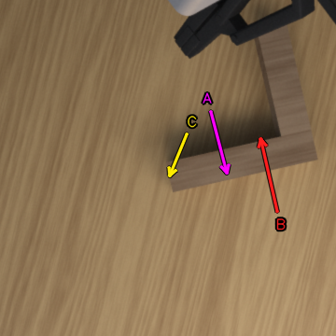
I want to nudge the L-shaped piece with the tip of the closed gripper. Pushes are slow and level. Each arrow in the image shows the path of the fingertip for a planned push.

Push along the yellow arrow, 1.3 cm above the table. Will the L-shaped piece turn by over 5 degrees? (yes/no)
yes
